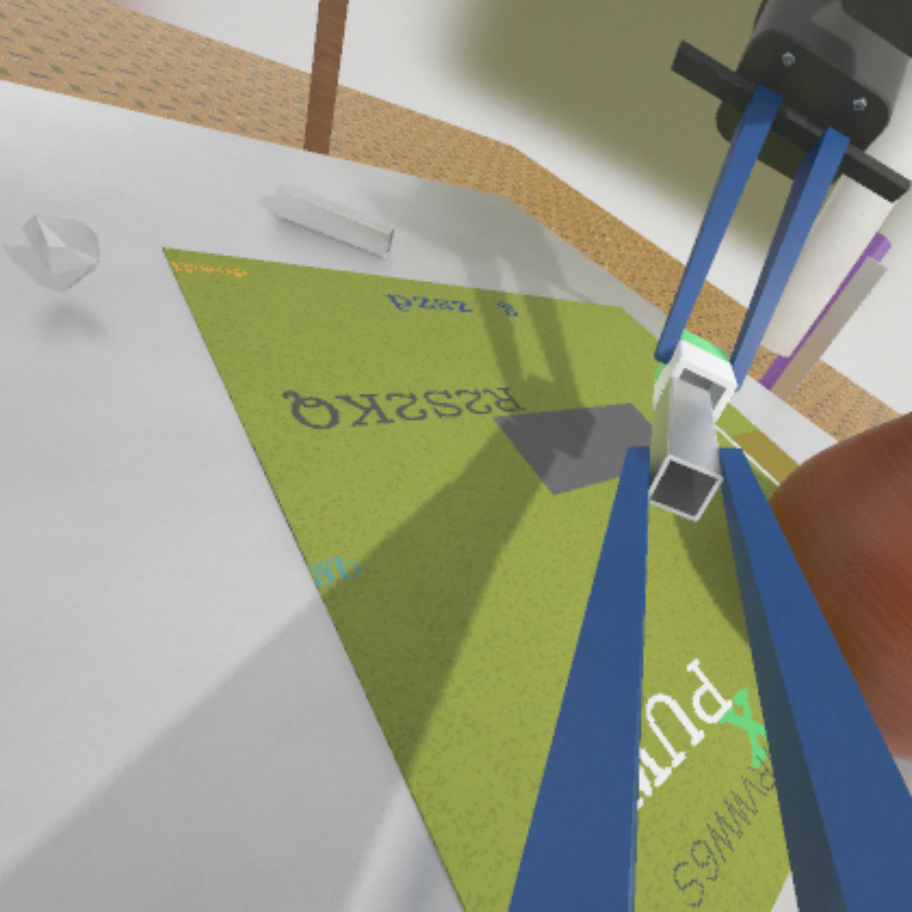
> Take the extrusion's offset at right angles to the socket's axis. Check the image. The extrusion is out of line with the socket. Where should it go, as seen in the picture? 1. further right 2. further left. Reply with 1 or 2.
1
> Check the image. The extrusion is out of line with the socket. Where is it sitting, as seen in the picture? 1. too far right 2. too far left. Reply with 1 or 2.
2
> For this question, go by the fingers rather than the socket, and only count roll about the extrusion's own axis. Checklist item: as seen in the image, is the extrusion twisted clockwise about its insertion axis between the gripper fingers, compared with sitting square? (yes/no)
Yes
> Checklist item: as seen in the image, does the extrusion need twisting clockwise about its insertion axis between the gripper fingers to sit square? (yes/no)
No
